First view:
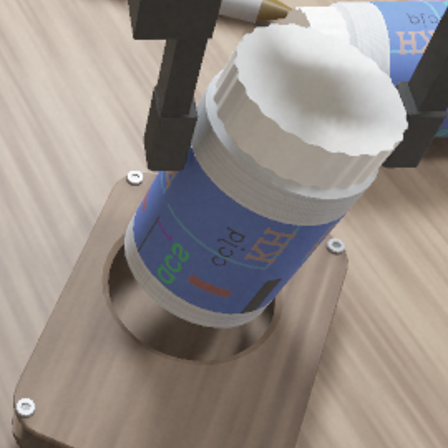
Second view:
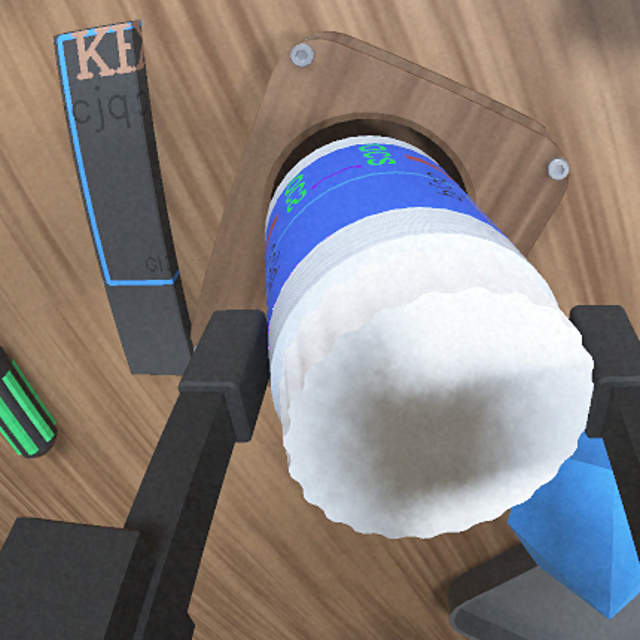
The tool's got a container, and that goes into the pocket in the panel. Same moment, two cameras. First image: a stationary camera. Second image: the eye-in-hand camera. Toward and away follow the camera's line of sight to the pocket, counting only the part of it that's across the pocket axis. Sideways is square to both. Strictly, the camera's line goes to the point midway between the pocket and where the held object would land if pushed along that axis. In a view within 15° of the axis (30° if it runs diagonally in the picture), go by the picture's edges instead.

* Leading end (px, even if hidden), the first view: (196, 264)
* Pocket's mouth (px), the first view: (191, 285)
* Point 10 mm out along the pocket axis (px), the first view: (197, 267)
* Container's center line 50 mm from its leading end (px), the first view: (274, 153)
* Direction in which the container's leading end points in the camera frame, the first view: [-0.23, 0.58, 0.78]
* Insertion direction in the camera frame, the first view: [0.01, 0.56, 0.83]
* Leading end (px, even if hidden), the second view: (363, 229)
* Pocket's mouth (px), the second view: (368, 217)
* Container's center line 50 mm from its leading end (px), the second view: (409, 340)
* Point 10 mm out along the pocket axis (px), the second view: (365, 234)
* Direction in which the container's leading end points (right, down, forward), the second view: [-0.25, -0.52, 0.82]
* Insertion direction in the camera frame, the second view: [-0.02, -0.57, 0.82]
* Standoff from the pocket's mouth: 10 mm
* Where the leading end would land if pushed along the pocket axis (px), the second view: (367, 213)
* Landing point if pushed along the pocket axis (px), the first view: (190, 282)
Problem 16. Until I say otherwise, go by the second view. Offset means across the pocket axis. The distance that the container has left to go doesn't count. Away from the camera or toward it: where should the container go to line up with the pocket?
Away from it
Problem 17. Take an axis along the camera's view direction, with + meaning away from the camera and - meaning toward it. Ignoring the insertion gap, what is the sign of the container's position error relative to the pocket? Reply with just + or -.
-
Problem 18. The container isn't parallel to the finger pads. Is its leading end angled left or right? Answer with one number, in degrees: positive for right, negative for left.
-14
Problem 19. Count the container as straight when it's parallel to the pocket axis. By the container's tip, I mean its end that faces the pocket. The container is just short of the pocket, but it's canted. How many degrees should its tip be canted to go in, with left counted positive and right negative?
-13°
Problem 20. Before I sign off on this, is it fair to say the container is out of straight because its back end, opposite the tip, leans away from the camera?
No
